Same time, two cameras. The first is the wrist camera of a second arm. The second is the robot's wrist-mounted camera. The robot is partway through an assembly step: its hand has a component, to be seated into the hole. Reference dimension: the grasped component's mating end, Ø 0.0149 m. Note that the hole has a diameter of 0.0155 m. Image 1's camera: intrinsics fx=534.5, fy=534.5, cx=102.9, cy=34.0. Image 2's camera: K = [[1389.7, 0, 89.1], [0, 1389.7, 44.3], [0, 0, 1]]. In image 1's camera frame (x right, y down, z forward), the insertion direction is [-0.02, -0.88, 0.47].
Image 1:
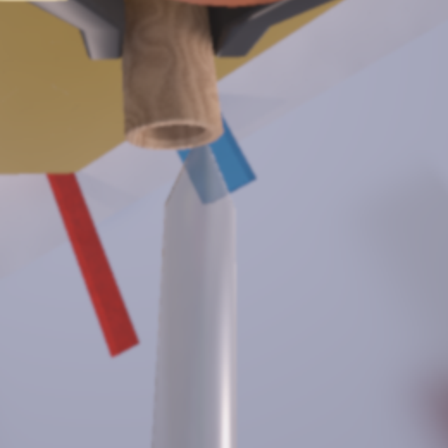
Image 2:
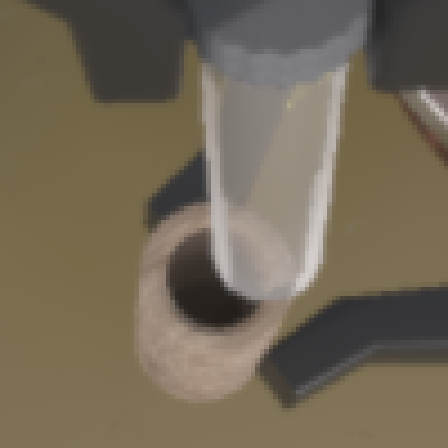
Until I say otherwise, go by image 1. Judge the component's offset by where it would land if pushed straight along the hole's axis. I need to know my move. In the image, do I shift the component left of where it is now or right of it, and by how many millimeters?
Left of it, 6.1 mm

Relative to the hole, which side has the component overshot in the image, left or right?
Right

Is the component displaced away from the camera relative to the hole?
No

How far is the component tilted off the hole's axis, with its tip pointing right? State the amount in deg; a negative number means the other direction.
+7

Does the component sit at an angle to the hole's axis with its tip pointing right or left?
right
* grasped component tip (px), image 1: (201, 146)
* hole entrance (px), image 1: (173, 136)
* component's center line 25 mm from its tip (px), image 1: (198, 265)
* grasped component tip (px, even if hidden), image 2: (265, 280)
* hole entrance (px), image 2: (217, 274)
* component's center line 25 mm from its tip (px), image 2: (267, 218)
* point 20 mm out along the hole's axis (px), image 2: (228, 240)
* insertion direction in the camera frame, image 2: [0.01, 0.39, 0.92]
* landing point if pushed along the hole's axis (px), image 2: (263, 286)
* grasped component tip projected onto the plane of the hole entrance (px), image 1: (199, 130)
